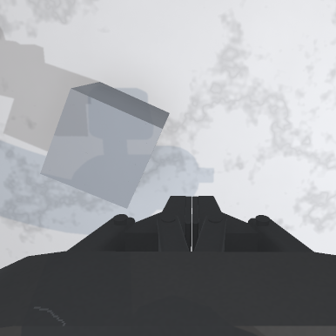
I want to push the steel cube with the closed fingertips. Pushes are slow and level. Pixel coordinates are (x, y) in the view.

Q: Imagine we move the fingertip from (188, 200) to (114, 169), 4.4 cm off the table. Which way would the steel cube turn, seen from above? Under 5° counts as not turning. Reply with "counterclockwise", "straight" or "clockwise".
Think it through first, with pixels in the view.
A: In the view, it goes mostly left.
The center of mass is at (112, 139). Projected to the push's height, it's at (108, 144).
The push's line passes below the center of mass.
Pushing left, below the center of mass, turns it clockwise.
Answer: clockwise
